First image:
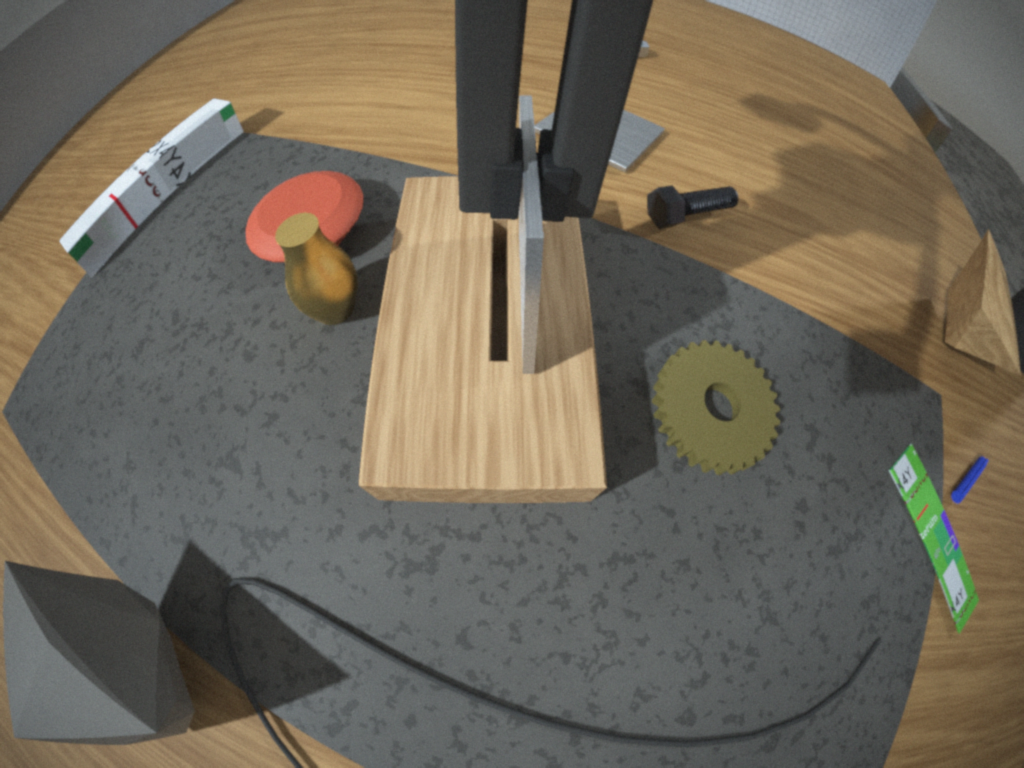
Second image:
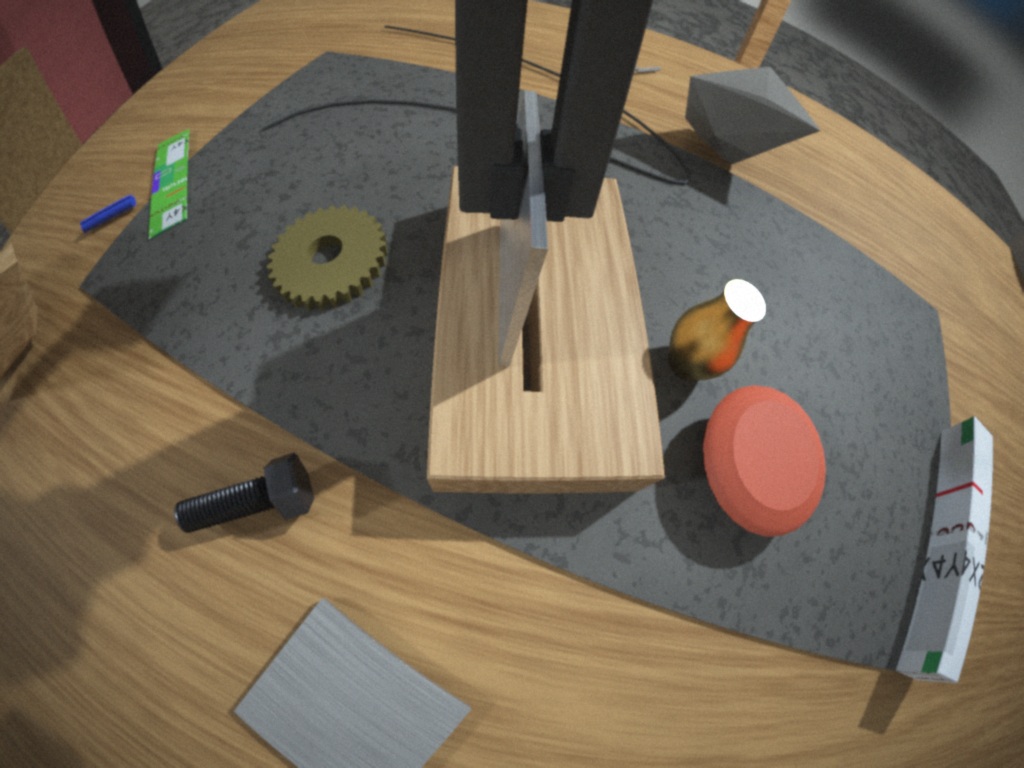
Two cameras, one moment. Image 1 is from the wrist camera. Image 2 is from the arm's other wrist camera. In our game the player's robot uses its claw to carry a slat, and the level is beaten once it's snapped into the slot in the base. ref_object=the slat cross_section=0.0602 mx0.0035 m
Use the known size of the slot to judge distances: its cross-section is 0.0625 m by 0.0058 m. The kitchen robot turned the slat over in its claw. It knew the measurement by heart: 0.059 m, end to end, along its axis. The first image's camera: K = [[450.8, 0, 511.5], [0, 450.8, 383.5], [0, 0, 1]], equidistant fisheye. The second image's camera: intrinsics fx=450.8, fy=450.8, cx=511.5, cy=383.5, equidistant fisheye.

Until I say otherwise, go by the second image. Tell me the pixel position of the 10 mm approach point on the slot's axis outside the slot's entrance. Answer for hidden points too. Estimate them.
(534, 288)

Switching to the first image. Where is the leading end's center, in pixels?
(525, 295)

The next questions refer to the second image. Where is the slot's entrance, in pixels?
(530, 305)

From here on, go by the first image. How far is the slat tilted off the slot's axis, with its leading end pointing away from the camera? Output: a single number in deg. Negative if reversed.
-1

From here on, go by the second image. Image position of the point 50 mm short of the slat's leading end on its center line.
(528, 179)

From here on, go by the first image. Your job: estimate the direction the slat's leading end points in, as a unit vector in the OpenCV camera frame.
[0.01, 0.44, 0.90]

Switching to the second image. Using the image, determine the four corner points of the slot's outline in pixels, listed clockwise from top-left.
(520, 236), (535, 237), (541, 391), (523, 390)

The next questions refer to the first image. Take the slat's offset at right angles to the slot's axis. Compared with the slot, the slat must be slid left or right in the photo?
Left

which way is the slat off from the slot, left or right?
right

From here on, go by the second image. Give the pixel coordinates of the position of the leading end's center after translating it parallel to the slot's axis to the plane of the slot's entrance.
(504, 287)

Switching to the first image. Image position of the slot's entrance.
(499, 281)

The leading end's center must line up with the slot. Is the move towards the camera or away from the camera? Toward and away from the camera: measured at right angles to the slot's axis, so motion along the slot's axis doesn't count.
away

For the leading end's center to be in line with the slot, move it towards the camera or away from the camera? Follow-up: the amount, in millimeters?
away, 6.3 mm

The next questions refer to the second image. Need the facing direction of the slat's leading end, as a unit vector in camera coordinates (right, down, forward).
[-0.14, 0.37, 0.92]

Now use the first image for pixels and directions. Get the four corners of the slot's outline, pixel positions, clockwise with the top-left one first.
(493, 218), (507, 218), (508, 360), (490, 360)

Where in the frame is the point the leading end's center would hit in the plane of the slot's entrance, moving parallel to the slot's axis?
(525, 297)

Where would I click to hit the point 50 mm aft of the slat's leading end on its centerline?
(528, 179)

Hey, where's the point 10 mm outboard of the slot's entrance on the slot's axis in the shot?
(500, 262)

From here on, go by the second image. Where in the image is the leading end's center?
(504, 286)
